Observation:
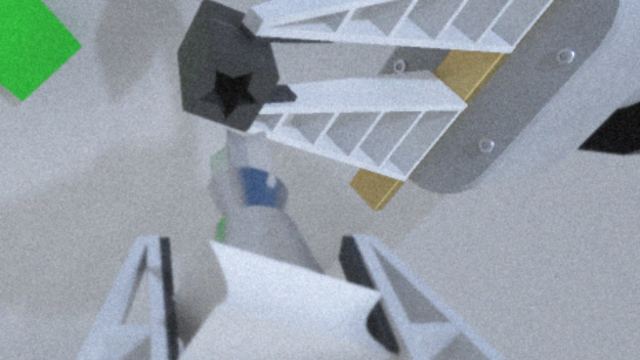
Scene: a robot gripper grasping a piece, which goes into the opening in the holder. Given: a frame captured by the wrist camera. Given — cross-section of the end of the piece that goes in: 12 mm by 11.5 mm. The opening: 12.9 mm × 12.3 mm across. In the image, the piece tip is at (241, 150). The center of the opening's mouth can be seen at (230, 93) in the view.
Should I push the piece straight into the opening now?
Yes. It's lined up and straight, so guide it straight in.
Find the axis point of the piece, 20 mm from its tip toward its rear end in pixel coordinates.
(252, 217)
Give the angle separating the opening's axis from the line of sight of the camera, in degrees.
33
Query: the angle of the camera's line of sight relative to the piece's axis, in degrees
37
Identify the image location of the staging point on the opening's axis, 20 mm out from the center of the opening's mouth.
(240, 148)
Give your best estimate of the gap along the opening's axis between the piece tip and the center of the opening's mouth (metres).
0.0206
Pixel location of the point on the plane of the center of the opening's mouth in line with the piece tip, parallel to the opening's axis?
(230, 93)
